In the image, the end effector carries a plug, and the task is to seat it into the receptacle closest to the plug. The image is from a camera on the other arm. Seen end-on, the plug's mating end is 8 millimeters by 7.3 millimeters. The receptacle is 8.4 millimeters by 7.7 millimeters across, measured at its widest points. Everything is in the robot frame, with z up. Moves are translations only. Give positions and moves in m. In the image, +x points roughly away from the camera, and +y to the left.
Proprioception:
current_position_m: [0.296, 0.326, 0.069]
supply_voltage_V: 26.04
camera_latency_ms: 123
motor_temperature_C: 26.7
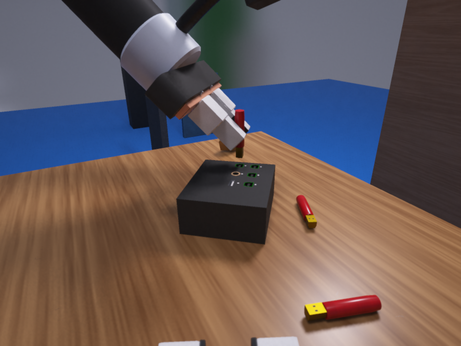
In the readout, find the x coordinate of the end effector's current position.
0.296 m
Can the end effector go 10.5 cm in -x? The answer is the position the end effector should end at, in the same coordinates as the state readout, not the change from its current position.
[0.191, 0.326, 0.069]
